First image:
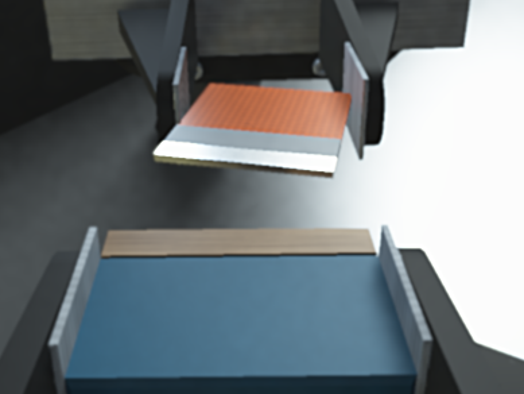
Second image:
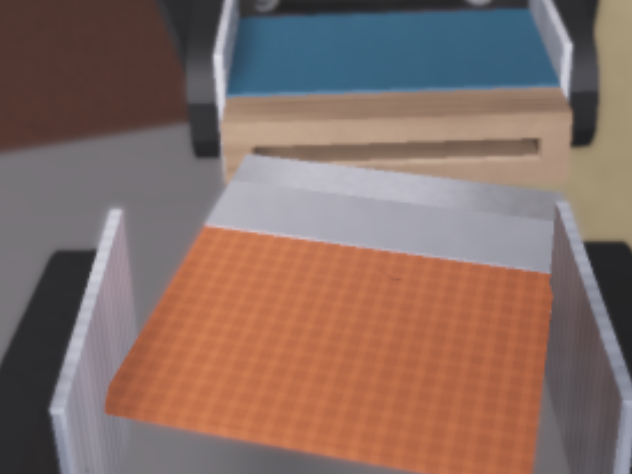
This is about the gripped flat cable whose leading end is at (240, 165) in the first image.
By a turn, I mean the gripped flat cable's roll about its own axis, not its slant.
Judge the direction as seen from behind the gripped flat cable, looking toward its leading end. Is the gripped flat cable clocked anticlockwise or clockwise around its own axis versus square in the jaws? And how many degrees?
0°
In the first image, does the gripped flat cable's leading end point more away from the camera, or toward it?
Toward
